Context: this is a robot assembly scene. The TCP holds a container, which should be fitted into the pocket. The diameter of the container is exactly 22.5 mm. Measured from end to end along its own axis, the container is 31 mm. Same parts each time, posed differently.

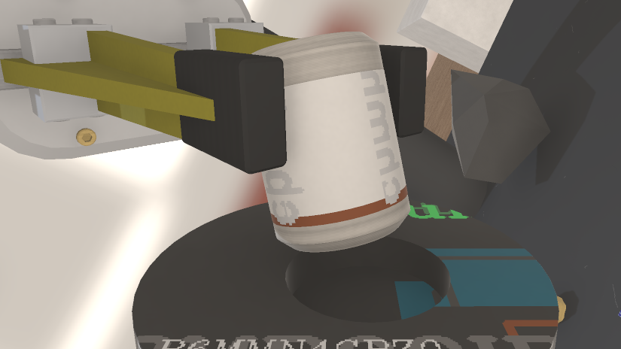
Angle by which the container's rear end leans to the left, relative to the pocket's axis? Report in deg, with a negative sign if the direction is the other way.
12
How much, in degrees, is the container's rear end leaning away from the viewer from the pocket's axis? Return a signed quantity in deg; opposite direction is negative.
10
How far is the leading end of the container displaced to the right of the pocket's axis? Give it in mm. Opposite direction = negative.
-4
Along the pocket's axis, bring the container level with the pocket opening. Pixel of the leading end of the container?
(345, 258)

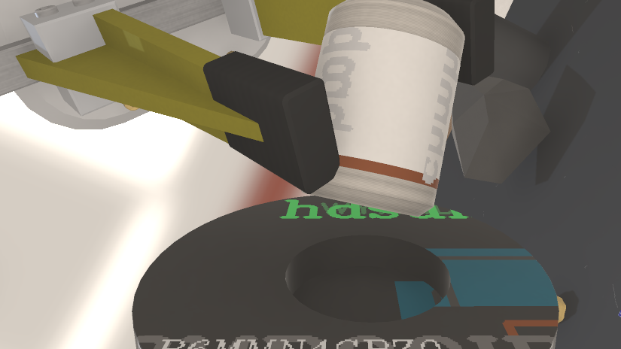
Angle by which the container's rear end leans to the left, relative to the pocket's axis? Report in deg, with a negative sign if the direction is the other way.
-11
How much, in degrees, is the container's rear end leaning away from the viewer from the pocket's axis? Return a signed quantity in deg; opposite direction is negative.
22
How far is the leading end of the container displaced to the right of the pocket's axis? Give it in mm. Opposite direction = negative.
-1
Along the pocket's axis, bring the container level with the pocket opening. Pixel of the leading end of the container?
(359, 266)

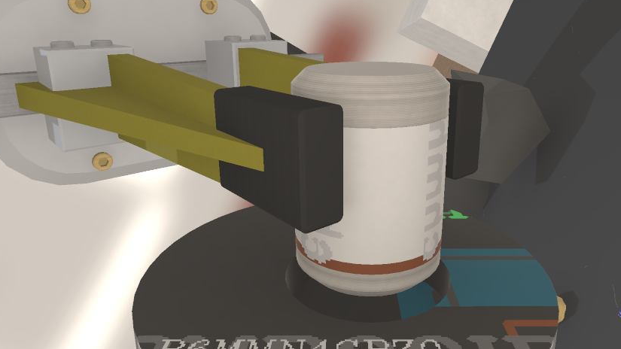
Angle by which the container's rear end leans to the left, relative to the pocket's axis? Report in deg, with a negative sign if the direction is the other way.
0
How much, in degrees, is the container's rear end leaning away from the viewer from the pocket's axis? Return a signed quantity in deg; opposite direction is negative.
0
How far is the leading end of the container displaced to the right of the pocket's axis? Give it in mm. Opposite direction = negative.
0
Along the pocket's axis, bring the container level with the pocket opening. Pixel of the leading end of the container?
(367, 271)

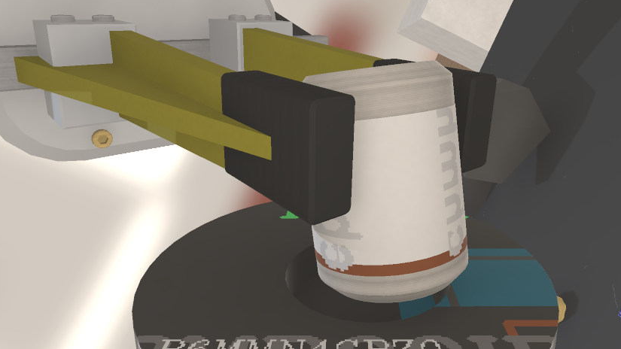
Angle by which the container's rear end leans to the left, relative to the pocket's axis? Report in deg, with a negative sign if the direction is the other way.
7
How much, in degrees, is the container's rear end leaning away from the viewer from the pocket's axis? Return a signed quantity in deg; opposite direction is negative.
7
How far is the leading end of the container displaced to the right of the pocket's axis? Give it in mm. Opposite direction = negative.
4
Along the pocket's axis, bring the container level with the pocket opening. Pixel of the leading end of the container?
(393, 284)

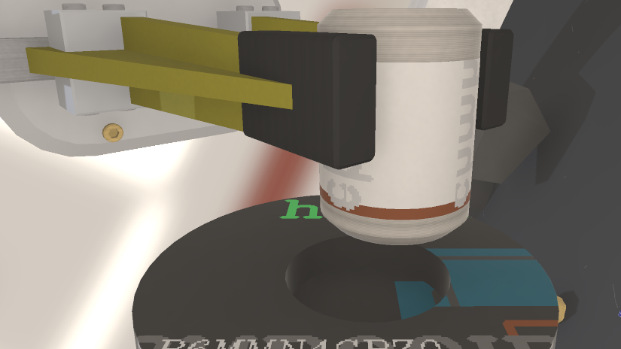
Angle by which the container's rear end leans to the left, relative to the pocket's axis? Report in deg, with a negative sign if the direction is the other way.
0
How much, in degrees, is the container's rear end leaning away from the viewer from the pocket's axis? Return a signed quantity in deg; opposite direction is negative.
0
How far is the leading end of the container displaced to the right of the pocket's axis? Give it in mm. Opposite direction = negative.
4
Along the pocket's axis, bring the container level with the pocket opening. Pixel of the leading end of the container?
(391, 271)

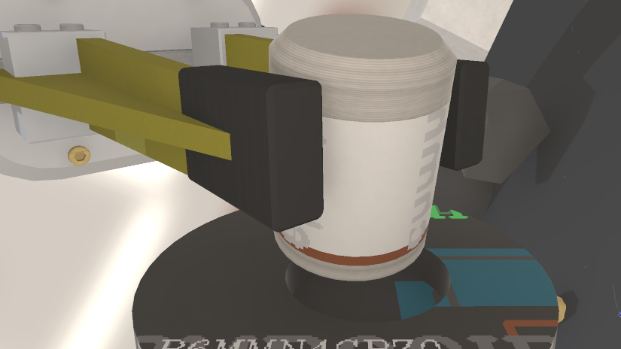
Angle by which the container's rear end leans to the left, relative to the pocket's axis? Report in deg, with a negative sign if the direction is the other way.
-3
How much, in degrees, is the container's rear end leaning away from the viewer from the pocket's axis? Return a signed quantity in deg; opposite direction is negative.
-14
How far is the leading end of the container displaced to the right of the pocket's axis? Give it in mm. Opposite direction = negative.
-3
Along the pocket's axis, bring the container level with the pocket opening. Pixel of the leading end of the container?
(349, 280)

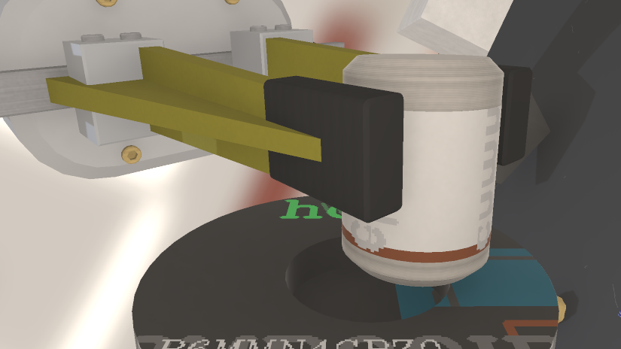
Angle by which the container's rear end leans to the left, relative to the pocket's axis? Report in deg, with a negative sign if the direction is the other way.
0
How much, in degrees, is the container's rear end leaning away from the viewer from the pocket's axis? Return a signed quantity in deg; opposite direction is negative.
2
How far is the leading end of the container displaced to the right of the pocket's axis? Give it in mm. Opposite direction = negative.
7
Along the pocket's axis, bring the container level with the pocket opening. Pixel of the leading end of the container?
(412, 273)

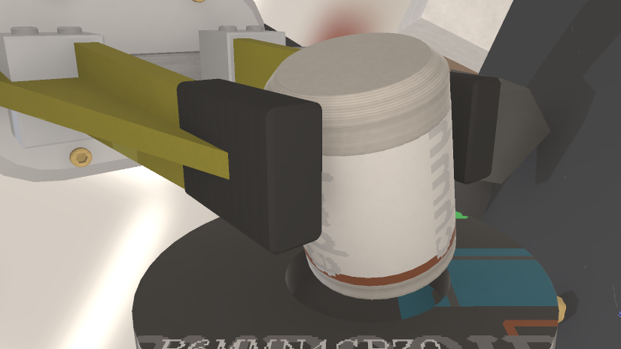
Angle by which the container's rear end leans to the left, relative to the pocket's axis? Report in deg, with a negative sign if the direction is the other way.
8
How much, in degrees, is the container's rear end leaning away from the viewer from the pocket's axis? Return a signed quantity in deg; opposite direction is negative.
-17
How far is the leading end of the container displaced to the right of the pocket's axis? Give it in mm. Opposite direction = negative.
2
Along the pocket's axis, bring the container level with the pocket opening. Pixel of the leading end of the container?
(380, 278)
